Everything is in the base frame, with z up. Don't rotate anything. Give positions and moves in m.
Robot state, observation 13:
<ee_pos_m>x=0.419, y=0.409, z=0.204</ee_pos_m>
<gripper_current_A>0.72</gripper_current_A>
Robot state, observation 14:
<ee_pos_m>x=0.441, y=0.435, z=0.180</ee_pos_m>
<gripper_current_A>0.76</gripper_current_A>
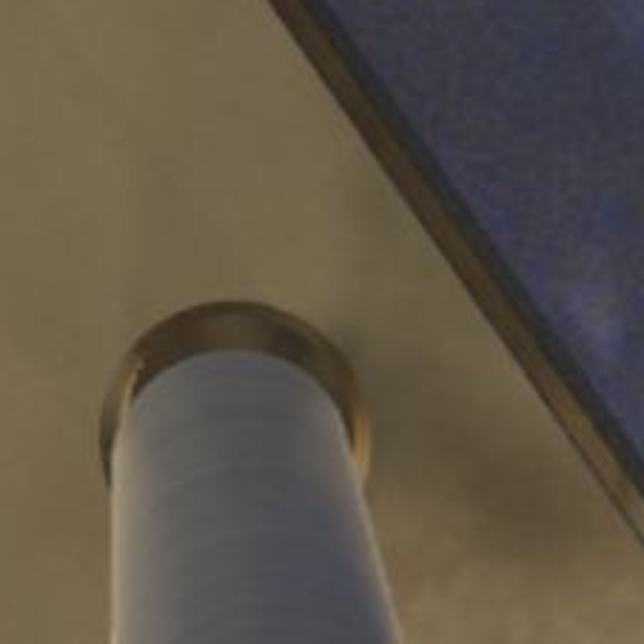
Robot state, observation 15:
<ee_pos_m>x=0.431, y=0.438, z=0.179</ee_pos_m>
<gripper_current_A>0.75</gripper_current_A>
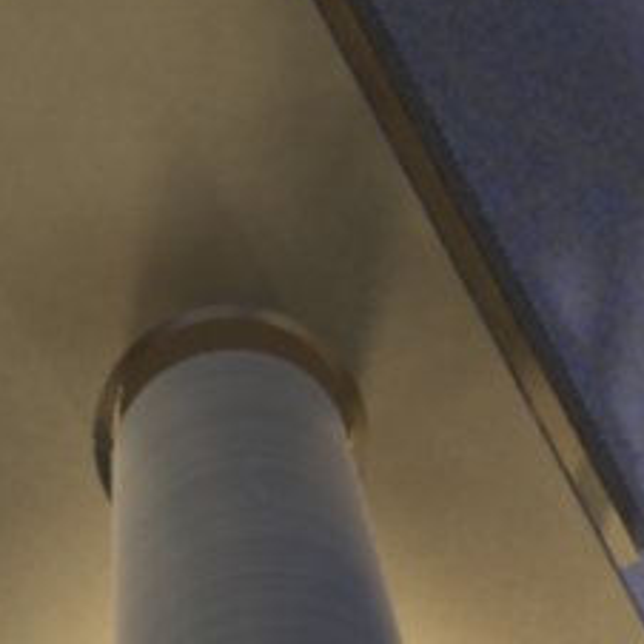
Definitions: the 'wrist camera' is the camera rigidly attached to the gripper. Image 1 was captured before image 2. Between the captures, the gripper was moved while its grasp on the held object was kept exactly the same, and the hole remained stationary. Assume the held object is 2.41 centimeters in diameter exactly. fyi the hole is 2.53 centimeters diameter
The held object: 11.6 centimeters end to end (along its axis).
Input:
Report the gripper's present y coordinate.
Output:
0.438 m
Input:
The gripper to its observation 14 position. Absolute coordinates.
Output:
x=0.441, y=0.435, z=0.180
